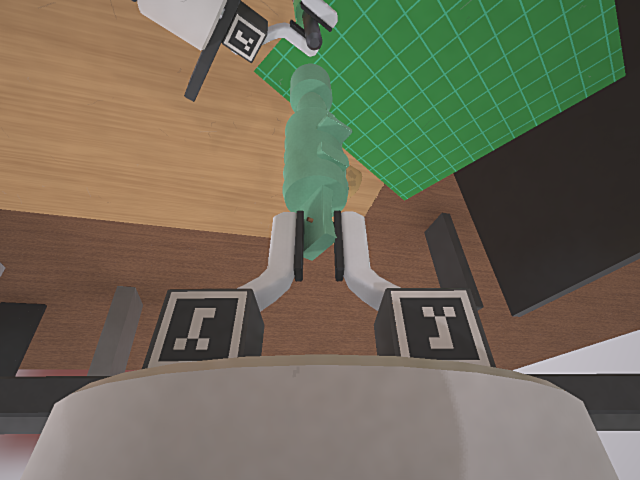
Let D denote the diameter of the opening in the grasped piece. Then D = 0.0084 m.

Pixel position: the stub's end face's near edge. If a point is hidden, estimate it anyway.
(313, 37)
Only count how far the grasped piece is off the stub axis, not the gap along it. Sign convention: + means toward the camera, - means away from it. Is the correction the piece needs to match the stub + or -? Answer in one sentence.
The correction is +.
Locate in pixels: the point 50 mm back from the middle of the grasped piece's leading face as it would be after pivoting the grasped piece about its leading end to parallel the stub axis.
(321, 157)
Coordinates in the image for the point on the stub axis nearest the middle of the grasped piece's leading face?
(320, 71)
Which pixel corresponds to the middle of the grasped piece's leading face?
(310, 84)
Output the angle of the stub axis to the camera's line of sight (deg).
21 degrees
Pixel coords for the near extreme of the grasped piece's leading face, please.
(306, 63)
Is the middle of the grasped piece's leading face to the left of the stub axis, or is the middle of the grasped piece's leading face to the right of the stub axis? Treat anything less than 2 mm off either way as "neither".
Left
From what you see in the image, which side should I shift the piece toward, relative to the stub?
The right
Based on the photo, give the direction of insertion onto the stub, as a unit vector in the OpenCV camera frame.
[-0.09, -0.78, 0.62]
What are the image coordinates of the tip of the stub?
(314, 42)
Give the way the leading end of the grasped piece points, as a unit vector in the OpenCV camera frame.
[-0.04, -0.78, 0.62]
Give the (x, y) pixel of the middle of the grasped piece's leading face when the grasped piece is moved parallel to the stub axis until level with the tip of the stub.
(306, 54)
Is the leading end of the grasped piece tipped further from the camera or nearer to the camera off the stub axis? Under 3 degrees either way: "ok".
ok
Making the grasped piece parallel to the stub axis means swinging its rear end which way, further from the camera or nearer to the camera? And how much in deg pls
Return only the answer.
Further, 1 degree
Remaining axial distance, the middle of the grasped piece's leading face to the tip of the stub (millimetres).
30 mm
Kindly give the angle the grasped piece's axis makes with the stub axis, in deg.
3 degrees
